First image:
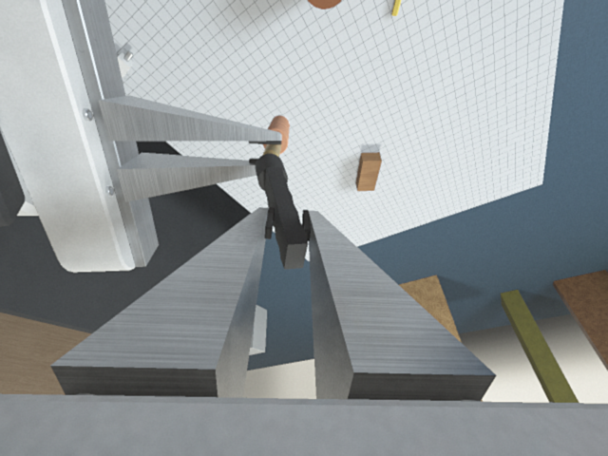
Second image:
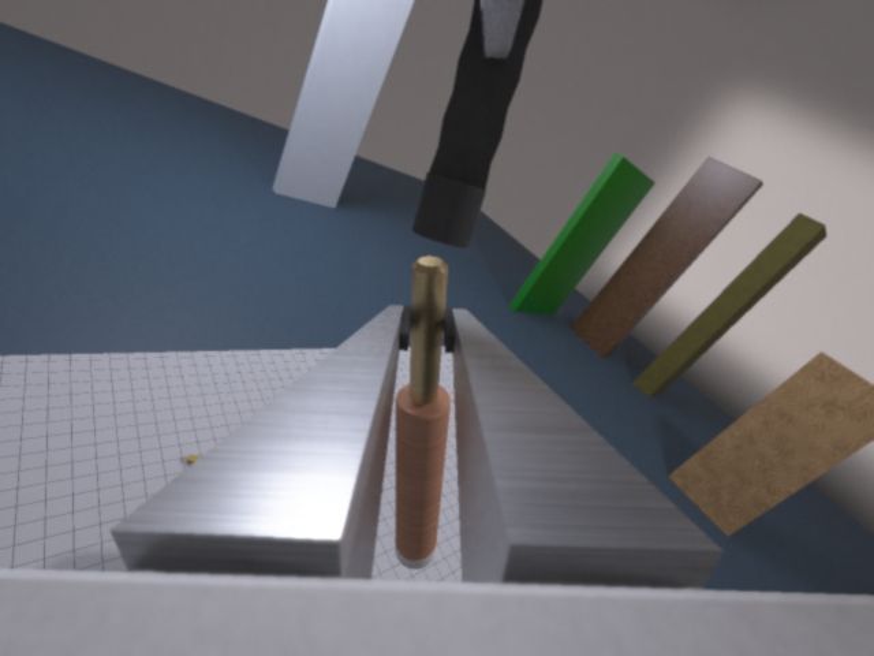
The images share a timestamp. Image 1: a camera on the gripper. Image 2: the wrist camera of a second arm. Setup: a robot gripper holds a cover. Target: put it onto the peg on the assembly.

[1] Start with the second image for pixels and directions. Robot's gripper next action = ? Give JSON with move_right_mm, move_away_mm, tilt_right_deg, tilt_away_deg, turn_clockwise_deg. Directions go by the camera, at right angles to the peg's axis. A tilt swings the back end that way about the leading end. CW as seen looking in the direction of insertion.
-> {"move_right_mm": -1.9, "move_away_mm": 0.1, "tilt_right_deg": -13, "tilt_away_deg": -13, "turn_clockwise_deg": 0}
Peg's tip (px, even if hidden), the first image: [270, 159]
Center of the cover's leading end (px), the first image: [269, 166]
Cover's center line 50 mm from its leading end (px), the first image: [289, 236]
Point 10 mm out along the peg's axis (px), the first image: [268, 164]
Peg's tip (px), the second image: [430, 261]
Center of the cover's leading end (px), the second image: [440, 239]
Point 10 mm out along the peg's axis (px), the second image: [432, 219]
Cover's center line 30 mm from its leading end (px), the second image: [481, 94]
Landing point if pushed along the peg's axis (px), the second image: [438, 261]
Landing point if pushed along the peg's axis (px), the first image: [269, 163]
